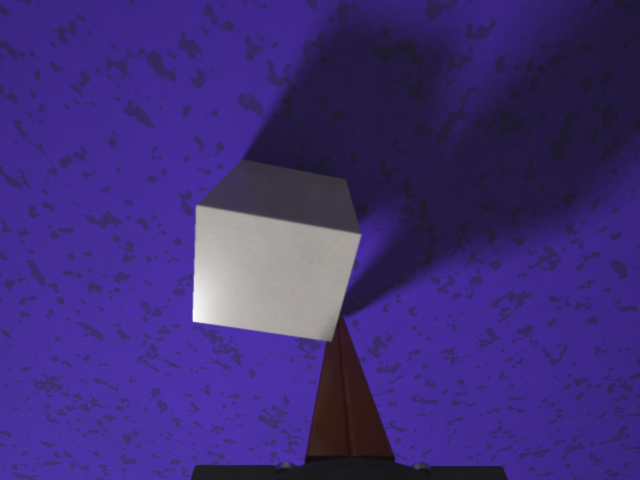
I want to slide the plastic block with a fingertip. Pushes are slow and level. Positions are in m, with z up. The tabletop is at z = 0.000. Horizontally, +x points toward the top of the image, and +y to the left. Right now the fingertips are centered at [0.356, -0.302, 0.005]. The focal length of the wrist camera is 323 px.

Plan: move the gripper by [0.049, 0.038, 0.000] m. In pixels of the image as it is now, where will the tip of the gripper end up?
[245, 229]

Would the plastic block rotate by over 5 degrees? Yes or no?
Yes
